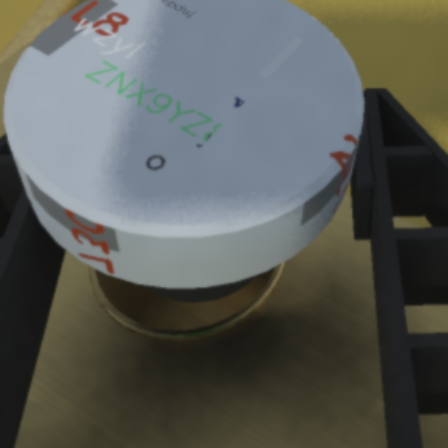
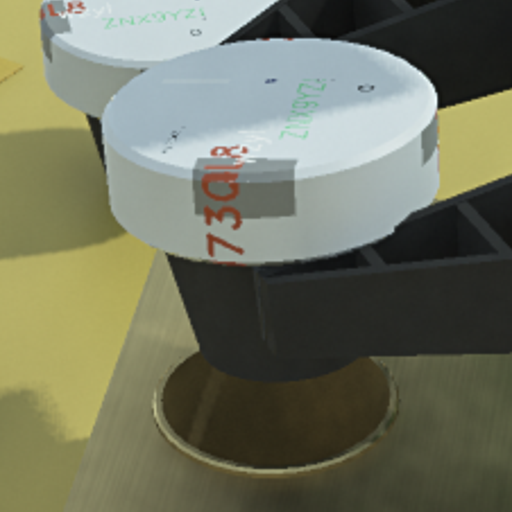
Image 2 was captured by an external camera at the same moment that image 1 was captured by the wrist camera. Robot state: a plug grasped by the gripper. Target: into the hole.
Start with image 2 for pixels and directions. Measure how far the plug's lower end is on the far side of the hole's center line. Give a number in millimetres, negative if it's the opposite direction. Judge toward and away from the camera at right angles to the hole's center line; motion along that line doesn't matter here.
3.9
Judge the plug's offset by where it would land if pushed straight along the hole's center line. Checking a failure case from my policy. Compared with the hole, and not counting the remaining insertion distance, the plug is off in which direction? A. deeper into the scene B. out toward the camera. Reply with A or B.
A
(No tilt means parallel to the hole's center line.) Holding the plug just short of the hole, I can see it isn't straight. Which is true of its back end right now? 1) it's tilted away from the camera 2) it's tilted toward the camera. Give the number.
1
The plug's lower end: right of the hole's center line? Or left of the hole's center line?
Right
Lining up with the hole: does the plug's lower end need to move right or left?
Left
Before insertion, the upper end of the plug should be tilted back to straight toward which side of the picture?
Right
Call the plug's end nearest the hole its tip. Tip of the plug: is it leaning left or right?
Right.
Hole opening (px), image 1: (188, 243)
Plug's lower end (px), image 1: (198, 235)
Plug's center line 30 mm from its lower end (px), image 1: (192, 116)
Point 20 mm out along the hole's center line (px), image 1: (169, 175)
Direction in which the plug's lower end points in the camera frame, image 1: [-0.12, 0.65, 0.75]
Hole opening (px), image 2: (275, 396)
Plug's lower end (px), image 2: (285, 339)
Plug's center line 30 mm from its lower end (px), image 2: (271, 145)
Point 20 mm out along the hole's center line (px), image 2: (271, 278)
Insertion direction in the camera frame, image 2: [0.04, 0.77, 0.64]
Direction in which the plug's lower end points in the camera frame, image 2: [0.08, 0.82, 0.56]
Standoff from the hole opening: 7.1 mm
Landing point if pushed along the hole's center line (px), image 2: (286, 380)
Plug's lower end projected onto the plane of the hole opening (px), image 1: (204, 258)
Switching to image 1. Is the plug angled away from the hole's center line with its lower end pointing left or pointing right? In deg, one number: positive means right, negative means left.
-6
